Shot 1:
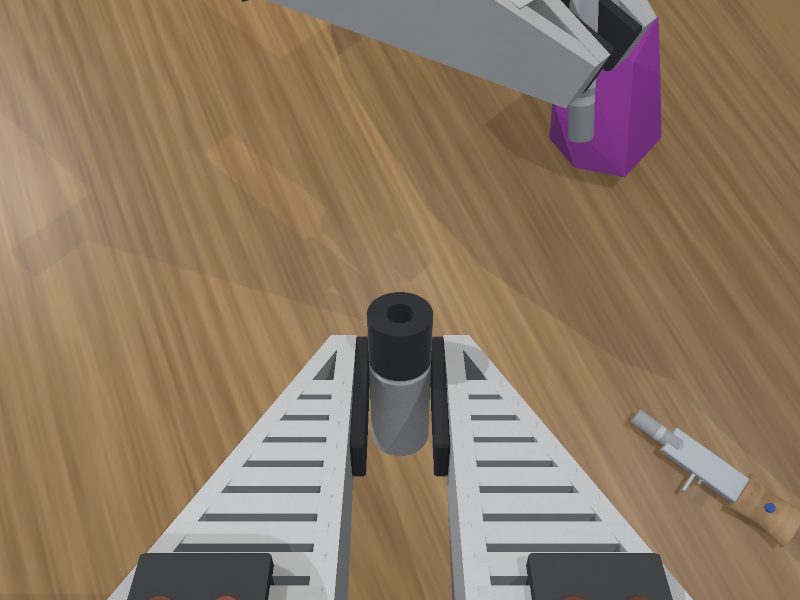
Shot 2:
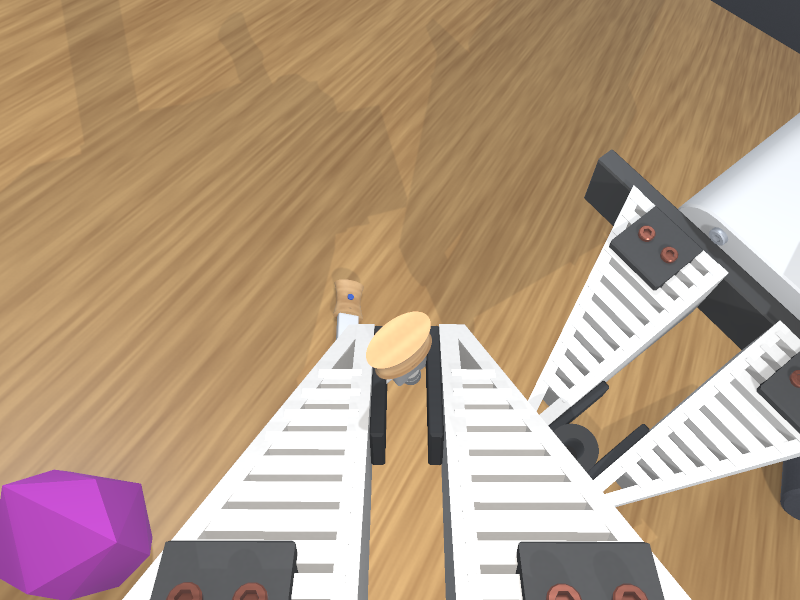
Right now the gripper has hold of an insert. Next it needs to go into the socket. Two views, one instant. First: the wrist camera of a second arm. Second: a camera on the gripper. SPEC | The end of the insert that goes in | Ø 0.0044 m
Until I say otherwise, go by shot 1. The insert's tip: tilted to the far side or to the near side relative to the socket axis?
near side
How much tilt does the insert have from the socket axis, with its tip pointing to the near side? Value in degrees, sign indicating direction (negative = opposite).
4
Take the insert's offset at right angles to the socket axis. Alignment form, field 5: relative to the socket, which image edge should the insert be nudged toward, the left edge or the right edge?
Left edge
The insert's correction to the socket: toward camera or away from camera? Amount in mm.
Toward camera, 26.2 mm.
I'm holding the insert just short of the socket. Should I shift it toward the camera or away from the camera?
I should shift it toward the camera.
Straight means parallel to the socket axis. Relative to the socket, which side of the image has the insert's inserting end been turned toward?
Right
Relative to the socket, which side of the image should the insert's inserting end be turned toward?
Left
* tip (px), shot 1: (580, 137)
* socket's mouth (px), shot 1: (400, 313)
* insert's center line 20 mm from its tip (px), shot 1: (583, 21)
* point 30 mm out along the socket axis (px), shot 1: (400, 163)
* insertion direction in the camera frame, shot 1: [0.00, 0.76, 0.65]
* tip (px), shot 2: (410, 374)
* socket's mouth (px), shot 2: (573, 448)
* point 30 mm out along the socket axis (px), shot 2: (598, 422)
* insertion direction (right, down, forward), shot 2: [0.06, 0.36, 0.93]
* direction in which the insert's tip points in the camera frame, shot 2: [0.06, 0.22, 0.97]
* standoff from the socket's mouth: 22.8 mm
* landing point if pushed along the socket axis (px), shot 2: (415, 399)
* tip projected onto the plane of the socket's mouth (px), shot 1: (561, 241)
